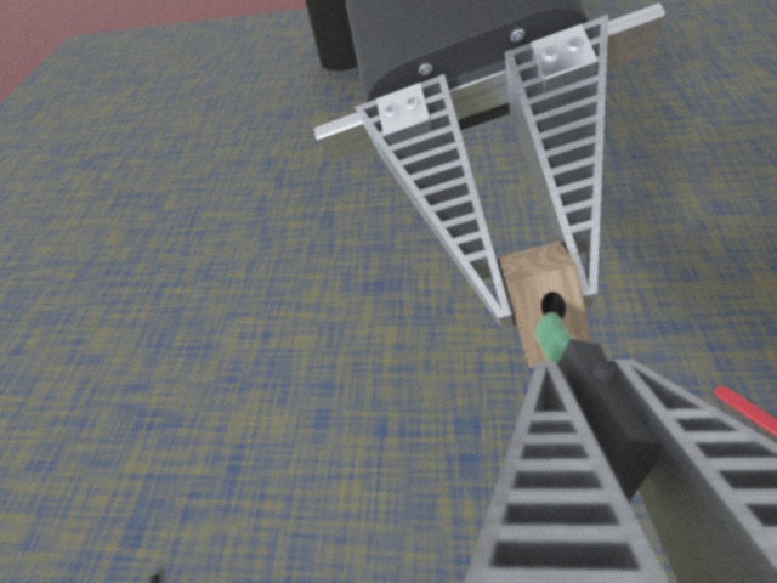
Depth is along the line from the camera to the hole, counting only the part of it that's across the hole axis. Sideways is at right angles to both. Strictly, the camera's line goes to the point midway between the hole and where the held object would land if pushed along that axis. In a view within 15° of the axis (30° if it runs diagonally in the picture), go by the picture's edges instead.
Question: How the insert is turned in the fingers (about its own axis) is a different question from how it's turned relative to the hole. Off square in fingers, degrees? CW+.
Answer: +18°

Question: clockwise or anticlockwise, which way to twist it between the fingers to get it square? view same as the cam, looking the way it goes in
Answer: anticlockwise

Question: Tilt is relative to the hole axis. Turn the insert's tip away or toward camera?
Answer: away

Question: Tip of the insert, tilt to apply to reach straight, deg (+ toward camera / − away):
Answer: -5°

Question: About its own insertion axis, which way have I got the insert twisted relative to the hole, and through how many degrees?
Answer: Clockwise, through 31 degrees.

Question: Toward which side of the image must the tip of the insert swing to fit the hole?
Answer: Right

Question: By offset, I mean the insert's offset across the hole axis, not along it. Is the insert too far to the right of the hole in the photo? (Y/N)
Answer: N

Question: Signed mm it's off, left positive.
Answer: 3.8 mm
